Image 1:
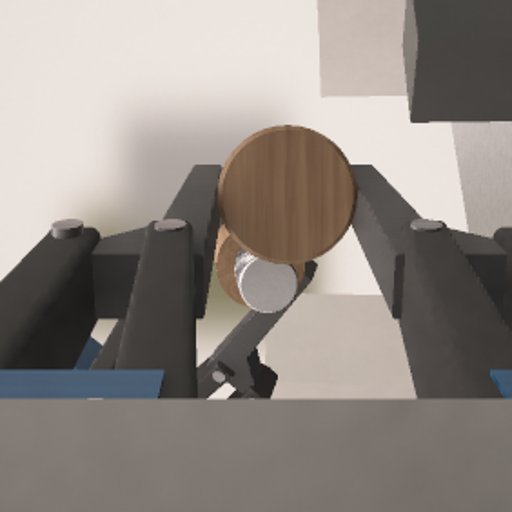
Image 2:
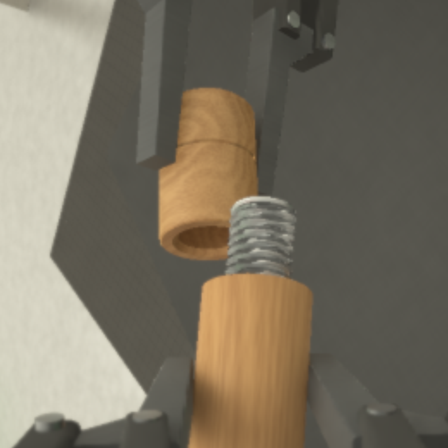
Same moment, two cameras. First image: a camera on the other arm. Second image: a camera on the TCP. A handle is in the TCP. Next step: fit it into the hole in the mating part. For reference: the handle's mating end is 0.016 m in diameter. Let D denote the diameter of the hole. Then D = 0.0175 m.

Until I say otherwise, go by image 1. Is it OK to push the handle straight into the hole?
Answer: Not yet. Swing the handle's tail end 5 deg right and 4 deg toward the bottom of the picture, pivoting on its tip. Shift the handle 2.8 mm right and 25.5 mm toward the top of the picture. Then guide it straight in.
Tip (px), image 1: (269, 284)
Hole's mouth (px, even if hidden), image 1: (280, 185)
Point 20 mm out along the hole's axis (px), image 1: (277, 182)
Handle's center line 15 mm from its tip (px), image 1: (263, 270)
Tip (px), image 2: (263, 210)
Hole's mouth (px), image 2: (210, 242)
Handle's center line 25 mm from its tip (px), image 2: (256, 310)
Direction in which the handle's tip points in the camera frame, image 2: [0.08, -0.98, 0.21]
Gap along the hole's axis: 1.8 mm
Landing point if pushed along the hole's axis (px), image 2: (263, 203)
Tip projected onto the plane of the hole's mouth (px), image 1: (269, 285)
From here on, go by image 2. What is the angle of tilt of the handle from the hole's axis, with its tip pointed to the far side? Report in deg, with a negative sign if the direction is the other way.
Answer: 0
